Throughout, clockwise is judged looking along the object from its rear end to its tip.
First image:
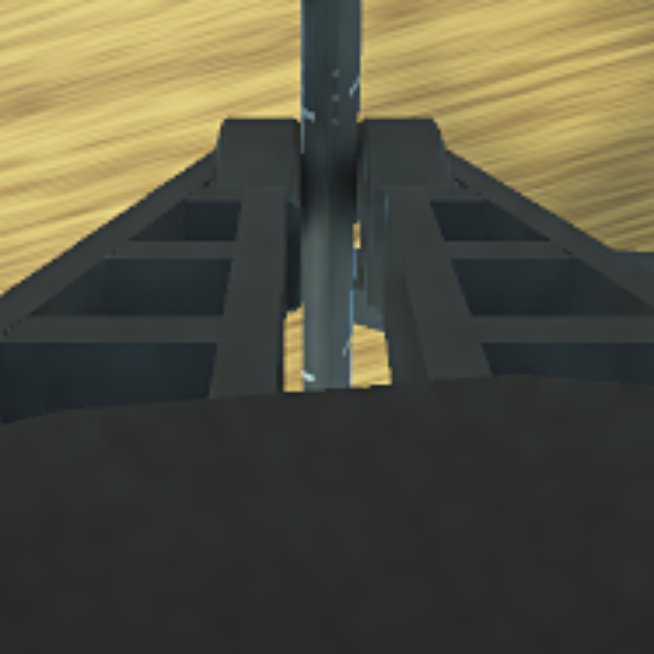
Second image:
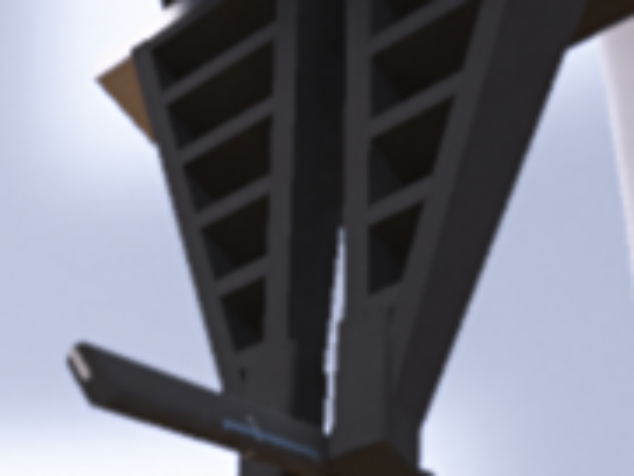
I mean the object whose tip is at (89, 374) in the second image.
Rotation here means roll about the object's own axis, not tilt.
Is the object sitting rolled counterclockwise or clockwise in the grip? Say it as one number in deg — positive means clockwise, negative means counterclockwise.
22

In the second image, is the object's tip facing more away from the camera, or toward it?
Toward

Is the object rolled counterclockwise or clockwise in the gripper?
Clockwise
